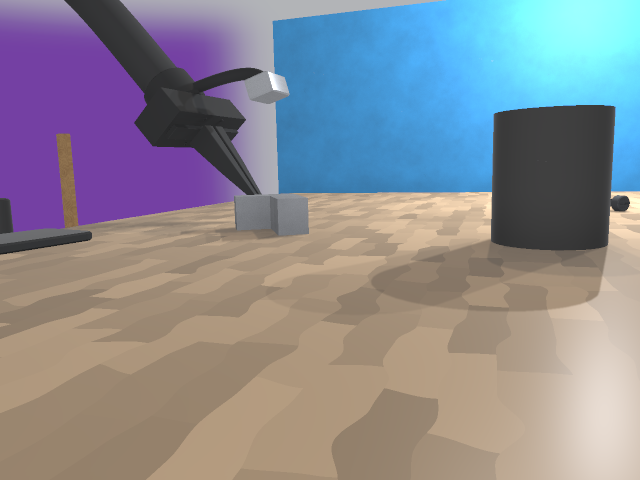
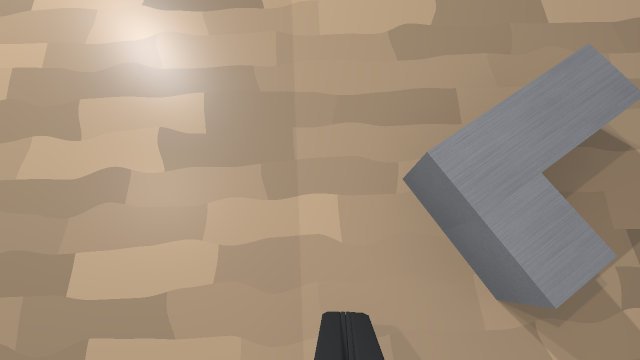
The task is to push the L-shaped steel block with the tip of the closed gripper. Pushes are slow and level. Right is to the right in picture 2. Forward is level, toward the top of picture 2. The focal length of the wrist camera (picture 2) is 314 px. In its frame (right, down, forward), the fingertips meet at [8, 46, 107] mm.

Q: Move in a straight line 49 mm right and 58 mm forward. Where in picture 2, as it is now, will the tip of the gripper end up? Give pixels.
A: [465, 155]

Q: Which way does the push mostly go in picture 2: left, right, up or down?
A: up

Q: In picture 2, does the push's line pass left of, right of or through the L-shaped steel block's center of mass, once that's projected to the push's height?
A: Left of it

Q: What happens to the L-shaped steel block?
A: It slides, and turns clockwise by about 15° (seen from above).

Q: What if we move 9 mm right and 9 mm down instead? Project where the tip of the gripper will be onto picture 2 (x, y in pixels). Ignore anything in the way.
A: [367, 312]

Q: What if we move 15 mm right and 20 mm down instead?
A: [378, 309]

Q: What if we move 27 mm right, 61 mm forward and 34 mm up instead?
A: [443, 103]

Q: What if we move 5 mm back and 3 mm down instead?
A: [344, 332]
